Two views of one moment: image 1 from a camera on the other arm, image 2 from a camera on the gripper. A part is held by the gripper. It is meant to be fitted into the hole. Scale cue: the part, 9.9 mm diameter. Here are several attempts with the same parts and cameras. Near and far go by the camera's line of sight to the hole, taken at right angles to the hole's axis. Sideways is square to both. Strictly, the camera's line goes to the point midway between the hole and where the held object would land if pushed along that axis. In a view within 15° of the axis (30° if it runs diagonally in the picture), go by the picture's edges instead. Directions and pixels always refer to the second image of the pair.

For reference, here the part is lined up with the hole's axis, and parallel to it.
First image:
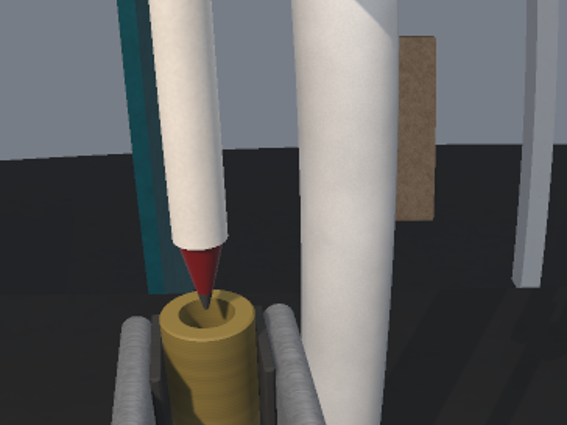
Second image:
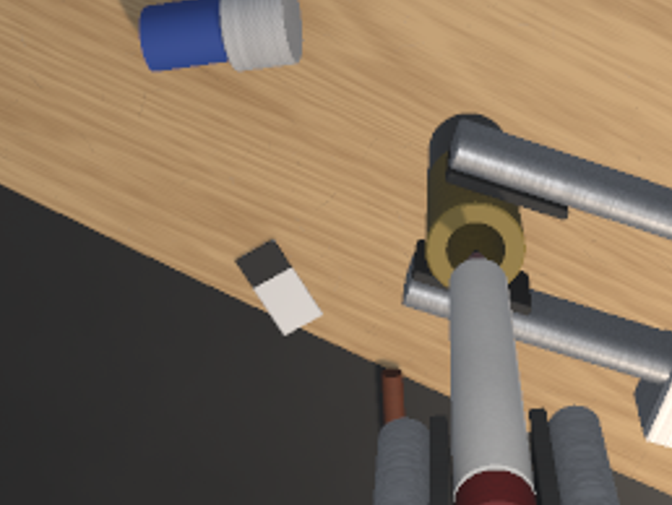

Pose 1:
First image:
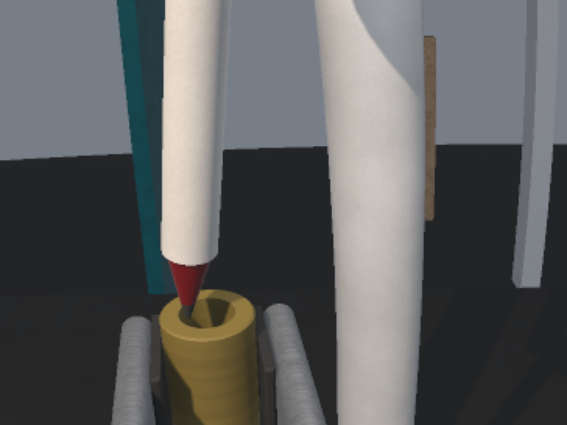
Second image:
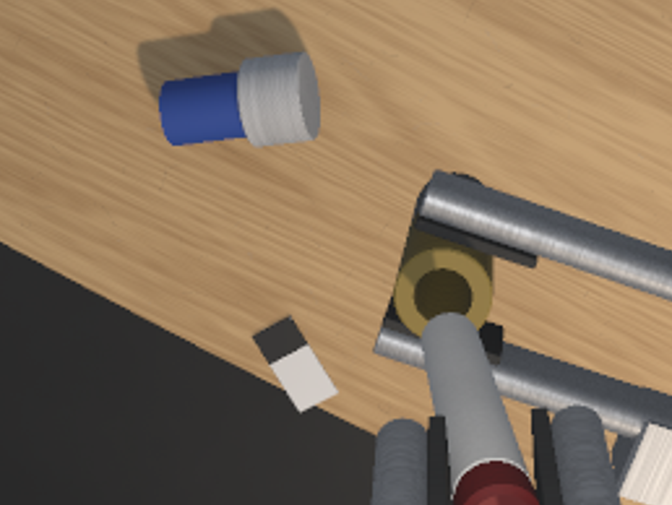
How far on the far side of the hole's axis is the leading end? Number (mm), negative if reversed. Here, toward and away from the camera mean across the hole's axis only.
3.8

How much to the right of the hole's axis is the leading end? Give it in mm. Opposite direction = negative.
0.6

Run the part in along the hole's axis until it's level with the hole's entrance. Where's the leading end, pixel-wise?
x=443, y=316

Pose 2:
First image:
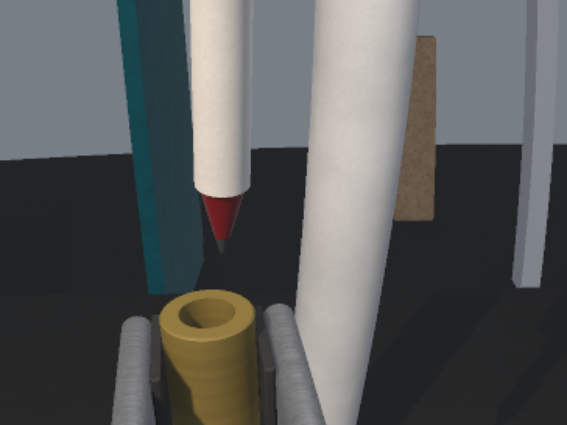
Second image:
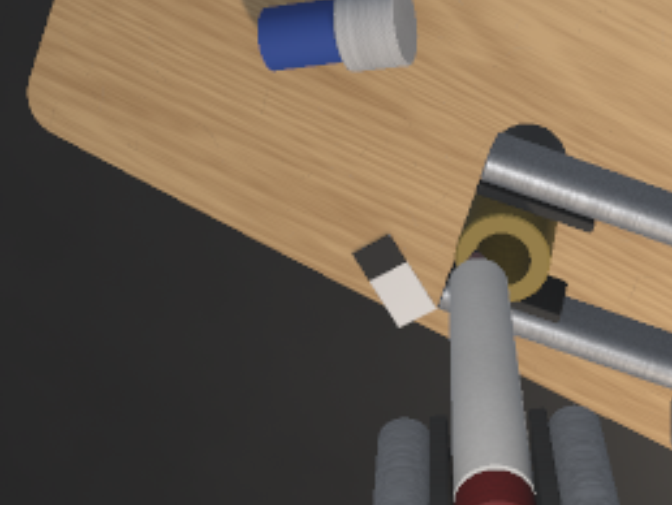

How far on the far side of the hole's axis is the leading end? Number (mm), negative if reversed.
-4.2

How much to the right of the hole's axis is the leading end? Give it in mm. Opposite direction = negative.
-5.0

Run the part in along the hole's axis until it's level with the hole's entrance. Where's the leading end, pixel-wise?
x=482, y=232

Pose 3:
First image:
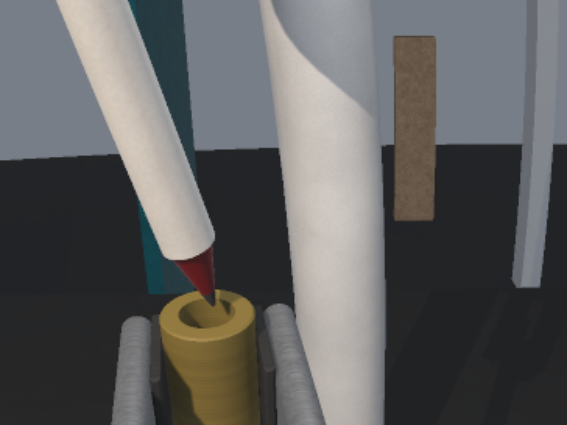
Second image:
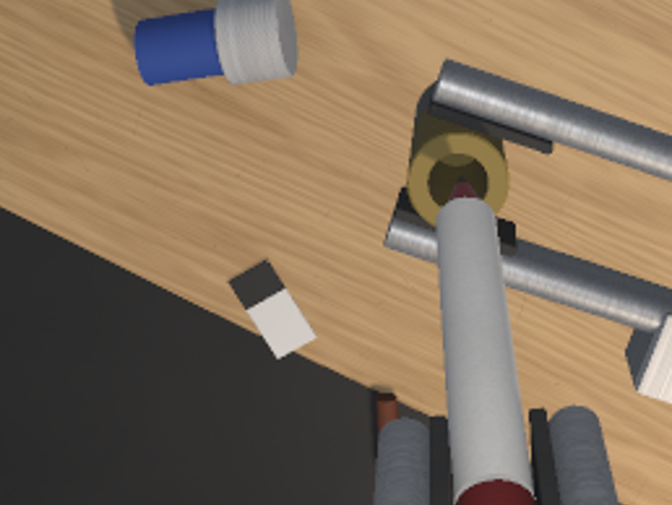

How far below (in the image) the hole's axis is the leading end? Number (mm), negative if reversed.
-1.3

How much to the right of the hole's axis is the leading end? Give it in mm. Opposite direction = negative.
0.6

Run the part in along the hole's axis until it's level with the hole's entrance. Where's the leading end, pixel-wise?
x=461, y=176

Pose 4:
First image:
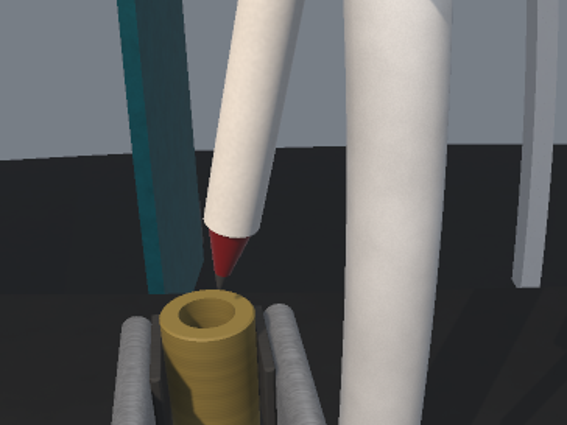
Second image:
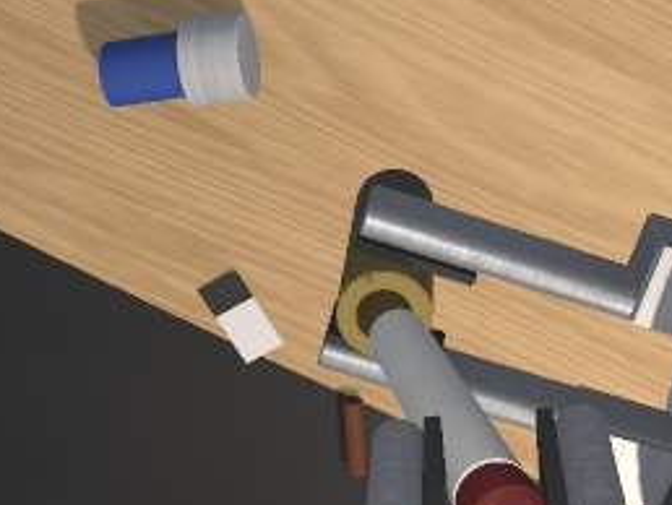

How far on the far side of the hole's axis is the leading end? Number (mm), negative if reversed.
-2.9

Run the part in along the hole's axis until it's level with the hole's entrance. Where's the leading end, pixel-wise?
x=384, y=301

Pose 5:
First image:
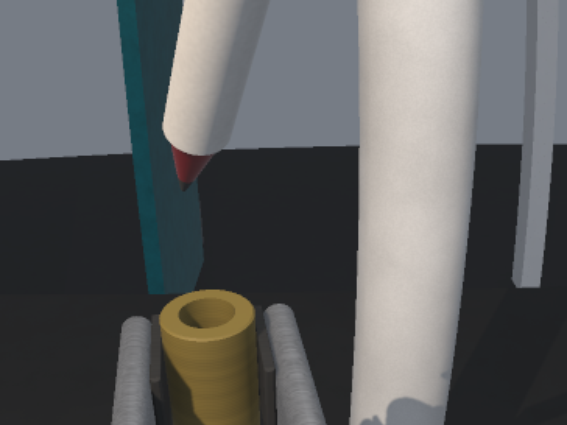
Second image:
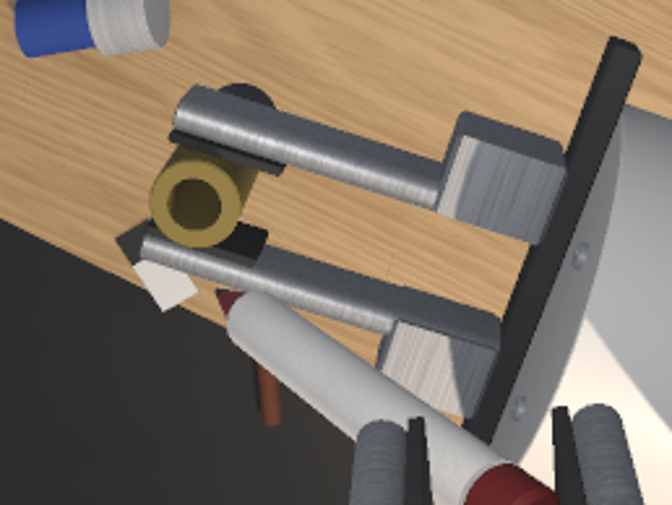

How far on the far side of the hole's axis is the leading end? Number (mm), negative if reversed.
0.3

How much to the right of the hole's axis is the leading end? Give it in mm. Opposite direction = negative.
10.4

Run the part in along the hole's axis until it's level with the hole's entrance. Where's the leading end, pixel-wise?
x=241, y=229
